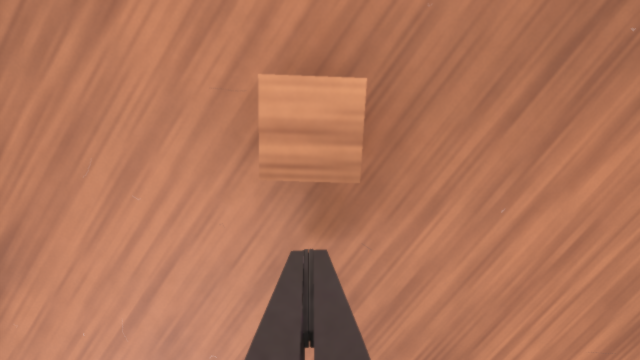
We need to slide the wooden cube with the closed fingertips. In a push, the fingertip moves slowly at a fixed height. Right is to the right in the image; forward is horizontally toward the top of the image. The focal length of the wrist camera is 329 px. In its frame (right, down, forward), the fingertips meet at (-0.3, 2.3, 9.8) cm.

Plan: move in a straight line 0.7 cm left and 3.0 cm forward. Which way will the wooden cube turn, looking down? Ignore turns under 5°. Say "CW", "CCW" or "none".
CW

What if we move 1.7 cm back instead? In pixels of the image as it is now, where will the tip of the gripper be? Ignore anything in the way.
(309, 305)

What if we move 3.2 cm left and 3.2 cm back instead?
(211, 349)

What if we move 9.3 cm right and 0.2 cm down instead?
(611, 252)
